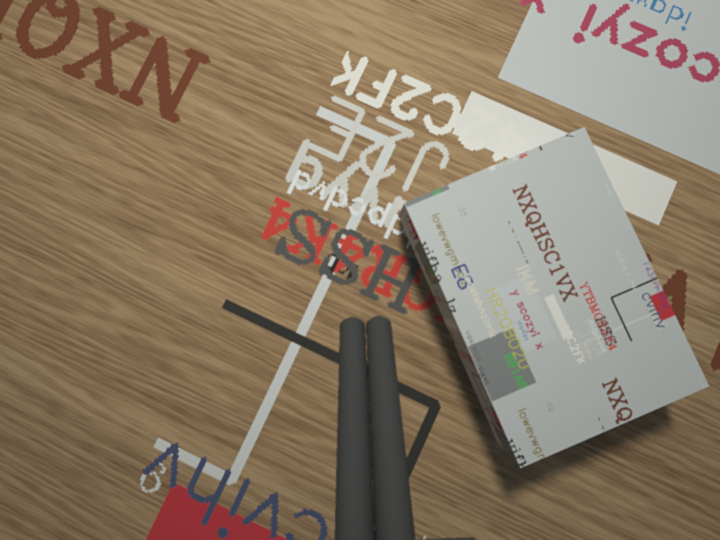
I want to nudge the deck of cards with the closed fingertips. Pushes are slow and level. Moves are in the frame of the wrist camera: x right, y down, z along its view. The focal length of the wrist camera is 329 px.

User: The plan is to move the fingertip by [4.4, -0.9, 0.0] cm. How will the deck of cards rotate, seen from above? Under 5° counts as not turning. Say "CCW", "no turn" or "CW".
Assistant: no turn
